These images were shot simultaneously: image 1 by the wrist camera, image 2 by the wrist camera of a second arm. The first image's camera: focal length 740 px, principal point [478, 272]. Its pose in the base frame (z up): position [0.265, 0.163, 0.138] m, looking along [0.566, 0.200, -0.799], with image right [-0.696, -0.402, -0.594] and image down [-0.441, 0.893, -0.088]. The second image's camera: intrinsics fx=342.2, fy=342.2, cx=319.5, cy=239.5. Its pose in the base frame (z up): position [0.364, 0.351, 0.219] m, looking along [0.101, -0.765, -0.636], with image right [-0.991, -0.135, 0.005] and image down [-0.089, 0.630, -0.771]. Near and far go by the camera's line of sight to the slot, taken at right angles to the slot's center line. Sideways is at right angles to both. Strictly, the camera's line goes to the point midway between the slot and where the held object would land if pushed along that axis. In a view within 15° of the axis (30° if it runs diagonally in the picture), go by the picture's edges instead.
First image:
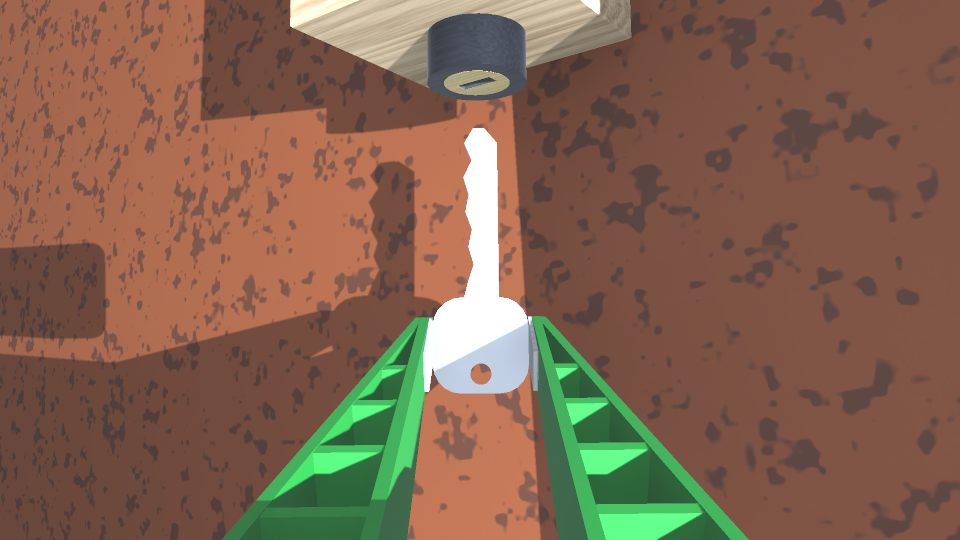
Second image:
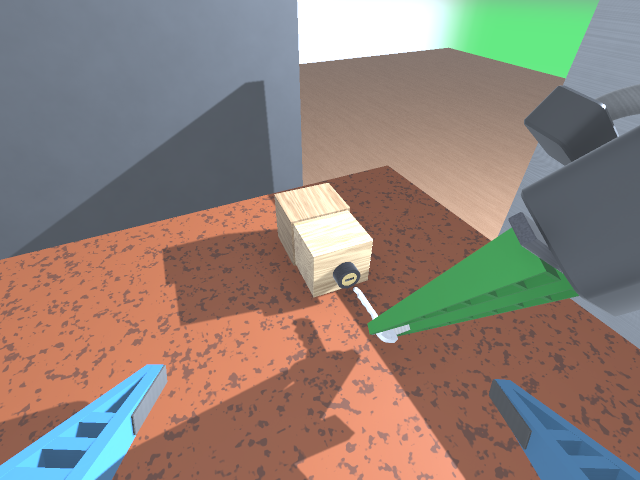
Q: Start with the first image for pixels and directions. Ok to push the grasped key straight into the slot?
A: Not yet. Twist the grasped key 36 degrees counterclockwise, as seen from its back end. Then guide it straight in.
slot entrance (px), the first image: [476, 83]
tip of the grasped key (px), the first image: [478, 129]
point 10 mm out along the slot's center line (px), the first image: [477, 131]
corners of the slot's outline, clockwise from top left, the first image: [457, 85], [489, 76], [496, 80], [465, 89]
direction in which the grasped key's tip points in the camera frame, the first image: [-0.01, -0.99, 0.12]
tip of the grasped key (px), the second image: [355, 287]
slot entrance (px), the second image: [349, 279]
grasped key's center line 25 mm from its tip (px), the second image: [371, 311]
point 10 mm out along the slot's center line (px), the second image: [355, 288]
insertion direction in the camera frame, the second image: [-0.39, -0.59, 0.71]
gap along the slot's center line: 9.5 mm
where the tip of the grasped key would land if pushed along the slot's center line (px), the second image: [349, 279]
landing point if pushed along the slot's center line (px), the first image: [477, 83]
